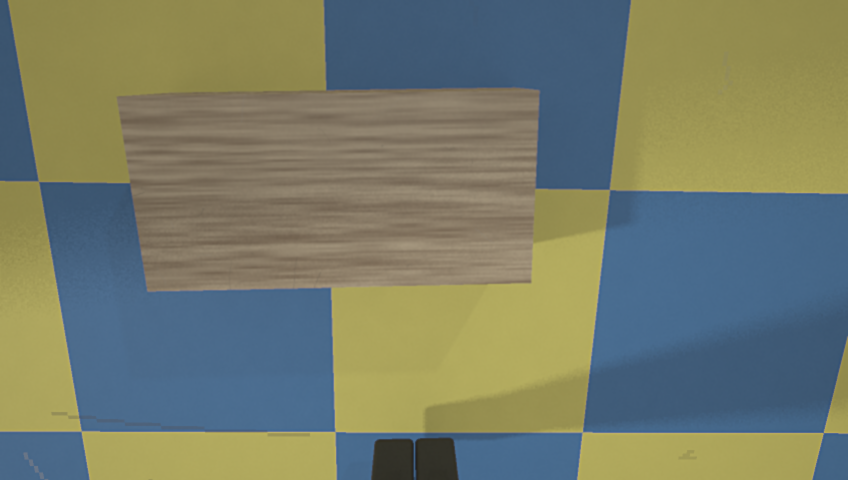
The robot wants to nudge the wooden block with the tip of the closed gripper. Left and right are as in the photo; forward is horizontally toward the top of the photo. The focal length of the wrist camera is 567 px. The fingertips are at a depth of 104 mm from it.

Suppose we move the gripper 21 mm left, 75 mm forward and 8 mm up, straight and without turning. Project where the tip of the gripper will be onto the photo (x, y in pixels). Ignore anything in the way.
(250, 13)

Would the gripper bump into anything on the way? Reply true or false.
true

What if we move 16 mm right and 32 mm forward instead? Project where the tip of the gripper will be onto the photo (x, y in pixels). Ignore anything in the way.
(510, 293)
